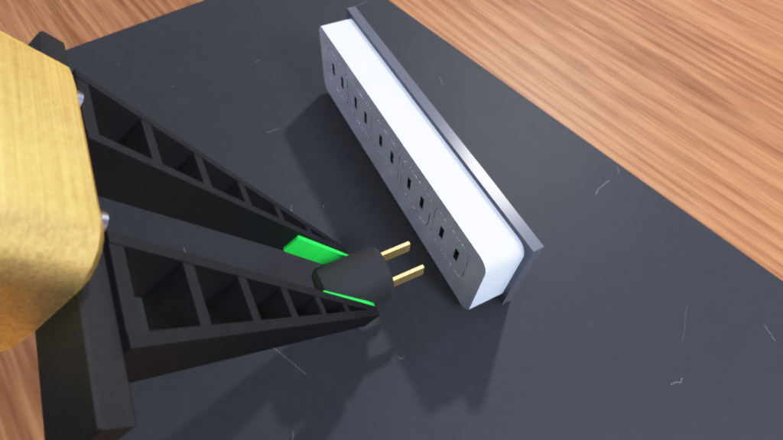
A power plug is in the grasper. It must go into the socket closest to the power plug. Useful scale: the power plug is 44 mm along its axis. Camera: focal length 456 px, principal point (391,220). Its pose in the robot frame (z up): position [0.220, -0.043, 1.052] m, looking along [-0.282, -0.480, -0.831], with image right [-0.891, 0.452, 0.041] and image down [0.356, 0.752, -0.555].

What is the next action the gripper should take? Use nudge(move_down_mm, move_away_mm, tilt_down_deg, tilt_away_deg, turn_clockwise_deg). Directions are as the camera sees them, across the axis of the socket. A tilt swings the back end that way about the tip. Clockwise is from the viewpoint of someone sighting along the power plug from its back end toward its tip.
nudge(0.0, -0.1, 0, 0, 0)
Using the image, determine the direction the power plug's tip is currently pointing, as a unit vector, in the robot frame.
[-1.00, 0.01, 0.00]
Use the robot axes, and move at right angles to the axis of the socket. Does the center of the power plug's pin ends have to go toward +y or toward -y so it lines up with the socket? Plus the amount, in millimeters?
+y, 0.1 mm
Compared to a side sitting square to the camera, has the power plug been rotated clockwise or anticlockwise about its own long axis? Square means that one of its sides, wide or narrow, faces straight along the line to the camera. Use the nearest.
anticlockwise
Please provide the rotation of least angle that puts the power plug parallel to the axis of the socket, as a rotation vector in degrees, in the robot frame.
[0, 0, 0]
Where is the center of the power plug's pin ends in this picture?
(416,257)
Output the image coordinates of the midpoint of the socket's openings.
(448,243)
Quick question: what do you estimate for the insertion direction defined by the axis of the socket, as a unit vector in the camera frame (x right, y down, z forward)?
[0.89, -0.36, 0.28]
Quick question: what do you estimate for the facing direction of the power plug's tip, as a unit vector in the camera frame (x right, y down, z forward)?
[0.89, -0.35, 0.28]
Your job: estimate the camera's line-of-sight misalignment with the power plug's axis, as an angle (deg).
73°
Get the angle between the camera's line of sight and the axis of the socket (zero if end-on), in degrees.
68°
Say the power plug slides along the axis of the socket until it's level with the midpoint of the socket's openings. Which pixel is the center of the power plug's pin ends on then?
(448,243)
